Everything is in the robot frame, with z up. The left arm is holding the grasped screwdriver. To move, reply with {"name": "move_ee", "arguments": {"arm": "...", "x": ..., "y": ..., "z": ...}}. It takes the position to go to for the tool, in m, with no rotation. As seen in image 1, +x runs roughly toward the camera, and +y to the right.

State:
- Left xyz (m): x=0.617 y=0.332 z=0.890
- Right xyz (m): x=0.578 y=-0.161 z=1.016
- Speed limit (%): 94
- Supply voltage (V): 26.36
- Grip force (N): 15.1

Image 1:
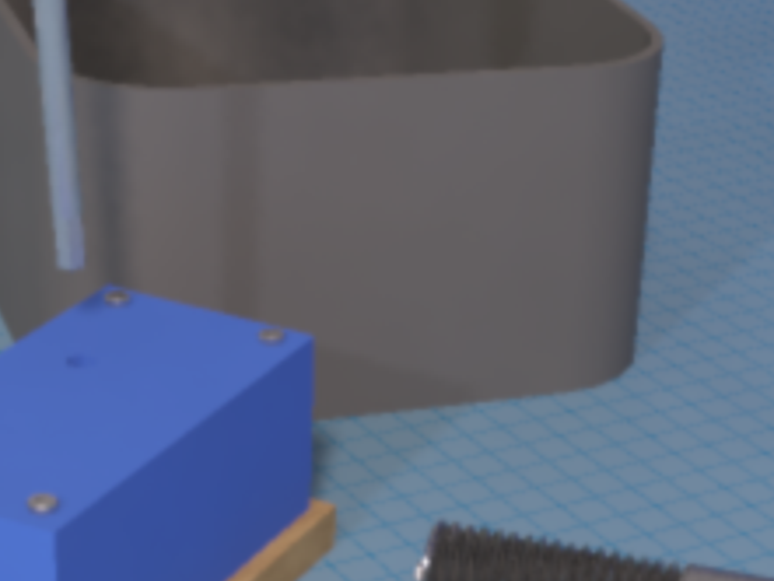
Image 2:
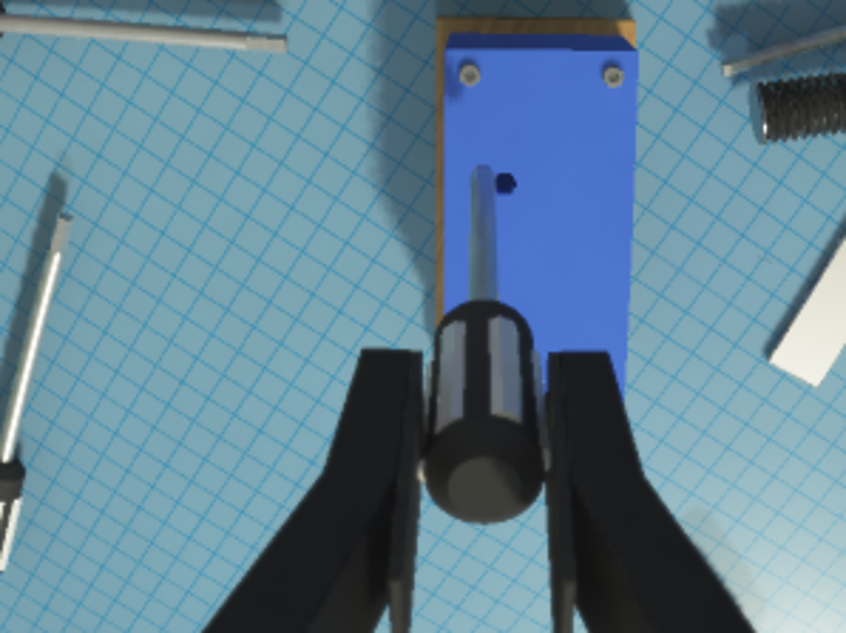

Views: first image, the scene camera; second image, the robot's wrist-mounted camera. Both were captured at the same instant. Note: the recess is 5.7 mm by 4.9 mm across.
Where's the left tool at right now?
x=0.617 y=0.332 z=0.890

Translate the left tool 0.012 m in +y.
{"name": "move_ee", "arguments": {"arm": "left", "x": 0.617, "y": 0.344, "z": 0.890}}
